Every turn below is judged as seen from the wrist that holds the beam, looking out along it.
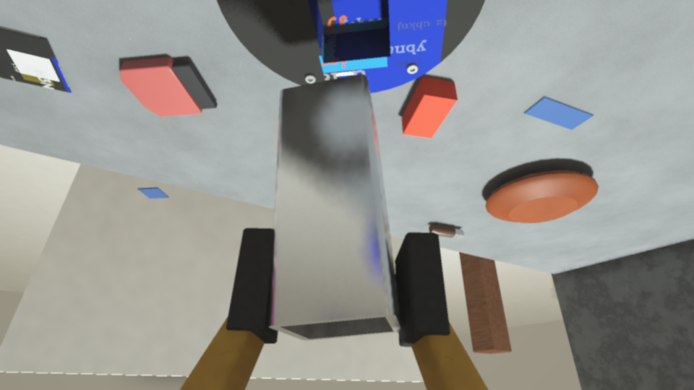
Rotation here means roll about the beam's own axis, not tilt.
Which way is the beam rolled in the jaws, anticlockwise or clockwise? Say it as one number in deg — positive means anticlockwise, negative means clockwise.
13
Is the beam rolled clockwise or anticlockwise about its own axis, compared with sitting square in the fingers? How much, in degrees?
13° anticlockwise
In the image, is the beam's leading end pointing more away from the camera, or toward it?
away
